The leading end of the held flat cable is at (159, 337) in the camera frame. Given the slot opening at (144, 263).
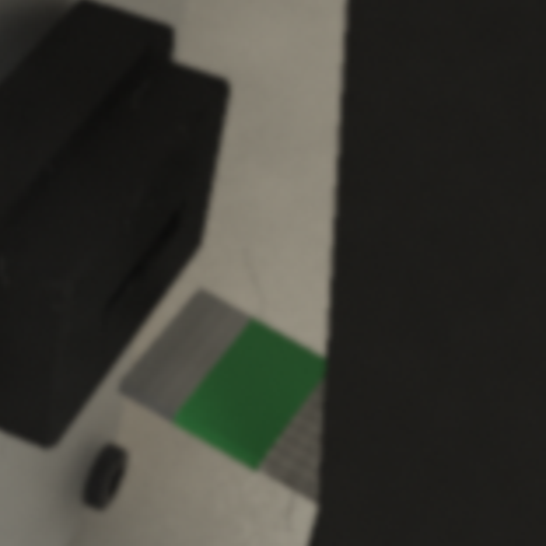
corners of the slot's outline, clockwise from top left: (184, 203), (180, 223), (103, 326), (105, 306)
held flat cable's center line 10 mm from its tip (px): (296, 416)
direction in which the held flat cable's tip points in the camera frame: [-0.83, -0.51, 0.20]
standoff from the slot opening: 2 mm
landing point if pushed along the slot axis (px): (134, 328)
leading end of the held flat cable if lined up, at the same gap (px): (170, 273)

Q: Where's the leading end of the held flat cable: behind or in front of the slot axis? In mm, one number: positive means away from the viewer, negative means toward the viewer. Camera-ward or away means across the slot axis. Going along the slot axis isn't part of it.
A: 3

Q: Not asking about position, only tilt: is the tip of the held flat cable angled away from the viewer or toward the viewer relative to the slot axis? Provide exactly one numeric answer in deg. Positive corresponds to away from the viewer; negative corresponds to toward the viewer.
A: -4

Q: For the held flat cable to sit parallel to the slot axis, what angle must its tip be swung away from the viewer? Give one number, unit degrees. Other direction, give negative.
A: 4

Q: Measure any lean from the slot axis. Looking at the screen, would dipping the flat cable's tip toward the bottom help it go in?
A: Yes

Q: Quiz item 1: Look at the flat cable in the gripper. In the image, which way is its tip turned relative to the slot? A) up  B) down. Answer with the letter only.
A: A
